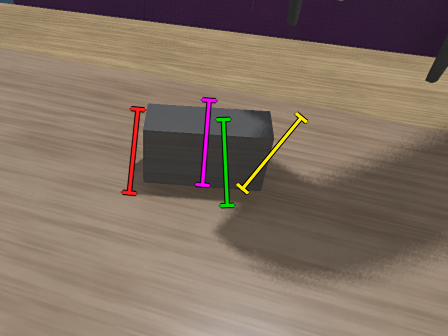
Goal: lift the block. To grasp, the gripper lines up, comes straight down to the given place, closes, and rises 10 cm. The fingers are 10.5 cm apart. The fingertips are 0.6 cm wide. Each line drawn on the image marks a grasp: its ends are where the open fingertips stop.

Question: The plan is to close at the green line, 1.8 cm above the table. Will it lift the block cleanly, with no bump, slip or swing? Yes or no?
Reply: Yes
